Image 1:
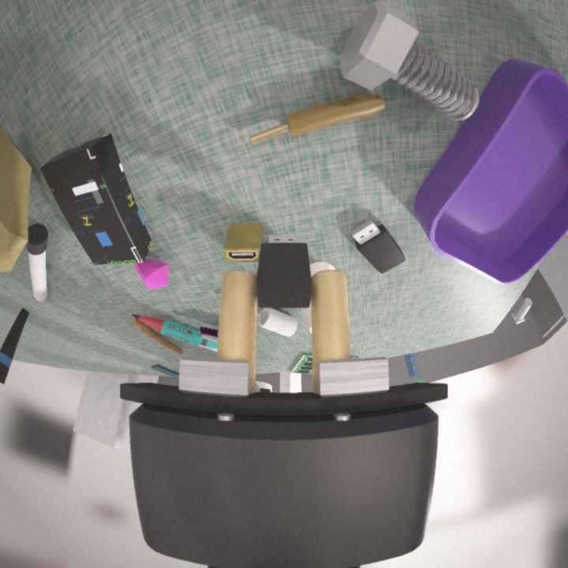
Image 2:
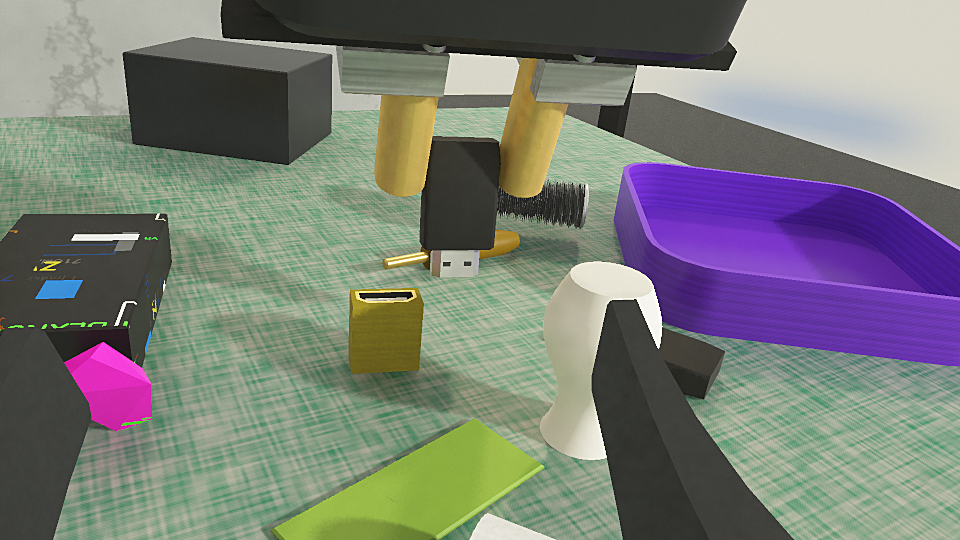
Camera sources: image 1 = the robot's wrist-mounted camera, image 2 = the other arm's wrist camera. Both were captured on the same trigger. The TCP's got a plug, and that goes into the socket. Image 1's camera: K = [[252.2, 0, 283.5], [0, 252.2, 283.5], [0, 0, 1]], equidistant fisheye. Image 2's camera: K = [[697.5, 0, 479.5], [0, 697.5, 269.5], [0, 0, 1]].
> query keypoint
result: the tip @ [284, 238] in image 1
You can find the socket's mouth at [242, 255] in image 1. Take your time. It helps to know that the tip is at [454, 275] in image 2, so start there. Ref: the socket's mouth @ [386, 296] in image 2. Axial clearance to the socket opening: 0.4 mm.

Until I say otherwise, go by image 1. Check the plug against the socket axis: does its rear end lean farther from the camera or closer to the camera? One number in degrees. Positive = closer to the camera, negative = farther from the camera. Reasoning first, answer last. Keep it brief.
If it were straight, the plug would be seen about 40° from end-on
It's seen about 34° from end-on
Its rear end leans 40 - 34 = 6° closer to the camera, so its tip points farther from the camera
So: 6

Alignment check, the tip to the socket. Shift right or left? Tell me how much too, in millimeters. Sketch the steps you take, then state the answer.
Tip at [284, 238], socket at [242, 255]
Gap along the axis ≈ 0.4 mm
Pushed straight in, it lands at [284, 238]
Its miss has a component of 40.1 px right
Scale that way ≈ 2.01 px/mm
Offset = 40.1 / 2.01 = 20.0 mm
So: 20.0 mm left

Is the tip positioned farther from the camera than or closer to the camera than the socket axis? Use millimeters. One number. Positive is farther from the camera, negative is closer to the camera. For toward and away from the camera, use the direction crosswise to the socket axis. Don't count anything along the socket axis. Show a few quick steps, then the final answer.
Image 1: tip at [284, 238], socket at [242, 255]
Image 2: tip at [454, 275], socket at [386, 296]
Let g be the gap along the axis, d the offset away from image 1's camera, and s the offset to the right in image 1
s ≈ 19.9 mm
In image 1 it looks -11.2 mm out along the axis: 0.7 g + 0.71 d - 0.08 s = -11.2
In image 2 it looks 7.1 mm out along the axis: 0.89 g - 0.46 d + 0.01 s = 7.1
Solving: g = 0.5 mm, d = -14.0 mm
So: -14.0
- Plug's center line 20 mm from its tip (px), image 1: [284, 265]
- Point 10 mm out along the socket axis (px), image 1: [240, 269]
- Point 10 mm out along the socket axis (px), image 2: [388, 263]
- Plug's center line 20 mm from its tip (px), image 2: [458, 209]
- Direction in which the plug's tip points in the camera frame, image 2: [-0.07, 0.94, 0.33]
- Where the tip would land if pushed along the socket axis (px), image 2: [454, 276]
